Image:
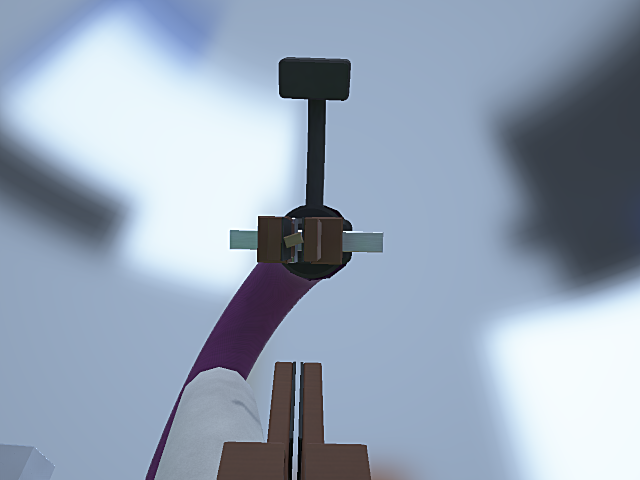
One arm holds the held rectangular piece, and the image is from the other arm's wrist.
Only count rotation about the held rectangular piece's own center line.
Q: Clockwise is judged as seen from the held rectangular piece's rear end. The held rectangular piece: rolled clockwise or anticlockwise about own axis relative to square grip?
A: Clockwise

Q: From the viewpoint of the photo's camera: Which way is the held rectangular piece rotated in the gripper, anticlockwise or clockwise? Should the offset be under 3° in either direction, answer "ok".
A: Anticlockwise

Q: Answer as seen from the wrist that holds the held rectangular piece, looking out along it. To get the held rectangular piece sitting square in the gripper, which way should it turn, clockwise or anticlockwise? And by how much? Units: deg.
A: Anticlockwise, 20°
